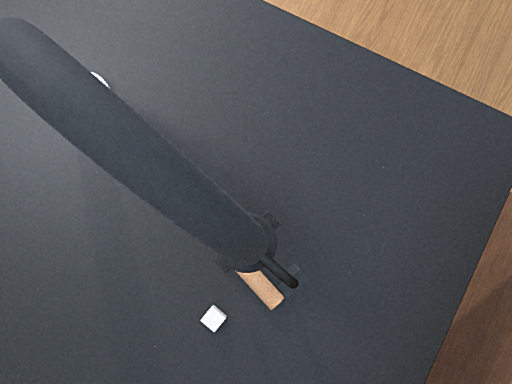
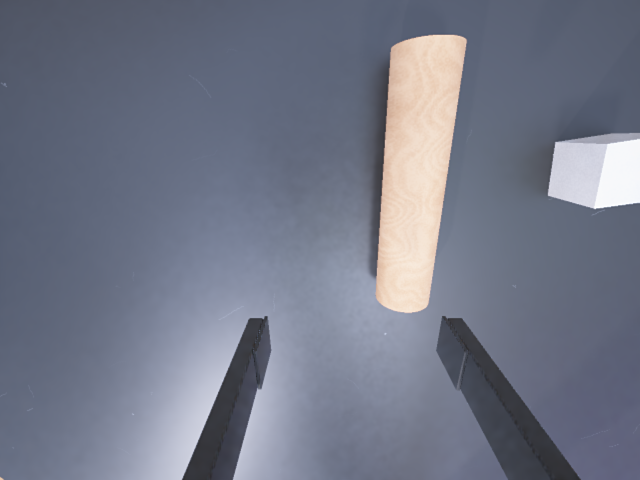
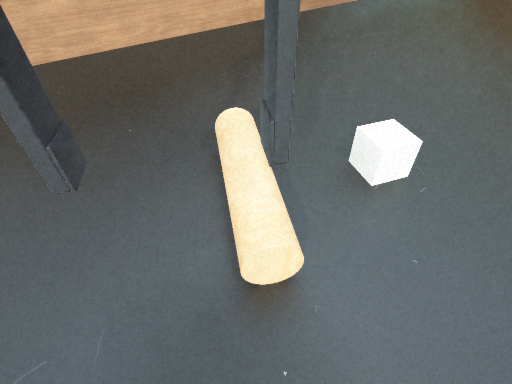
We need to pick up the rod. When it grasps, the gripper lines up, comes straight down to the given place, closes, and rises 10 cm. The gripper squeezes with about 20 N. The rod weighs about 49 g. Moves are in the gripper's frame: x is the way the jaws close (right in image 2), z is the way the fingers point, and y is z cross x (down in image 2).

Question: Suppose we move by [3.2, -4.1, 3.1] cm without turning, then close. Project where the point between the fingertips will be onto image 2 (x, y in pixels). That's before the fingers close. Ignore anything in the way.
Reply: [422, 207]

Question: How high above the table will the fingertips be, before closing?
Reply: 3.4 cm

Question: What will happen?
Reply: The fingers miss it, and close on air.
